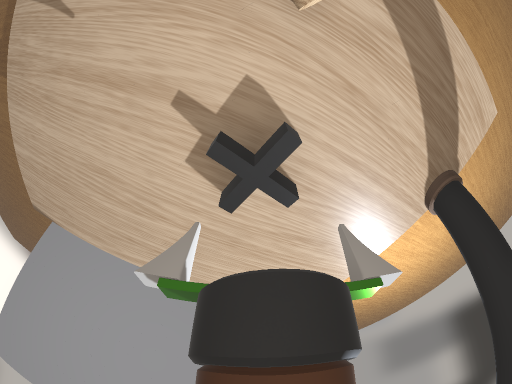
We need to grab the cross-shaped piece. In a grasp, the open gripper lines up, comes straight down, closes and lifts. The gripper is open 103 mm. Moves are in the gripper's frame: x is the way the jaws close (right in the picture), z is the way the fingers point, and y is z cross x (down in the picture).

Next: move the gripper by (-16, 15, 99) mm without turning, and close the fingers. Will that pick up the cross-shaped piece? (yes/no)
yes

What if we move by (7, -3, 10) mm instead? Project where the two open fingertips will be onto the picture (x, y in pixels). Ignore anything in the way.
(211, 212) and (343, 214)

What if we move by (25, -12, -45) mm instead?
(224, 272) and (395, 263)

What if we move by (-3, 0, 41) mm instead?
(207, 190) and (322, 192)

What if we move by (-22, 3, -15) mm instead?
(168, 240) and (313, 245)

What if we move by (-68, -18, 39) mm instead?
(139, 175) and (250, 175)

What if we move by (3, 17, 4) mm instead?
(209, 235) and (334, 237)

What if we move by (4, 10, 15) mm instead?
(211, 219) and (334, 221)

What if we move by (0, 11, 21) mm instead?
(208, 215) and (328, 217)
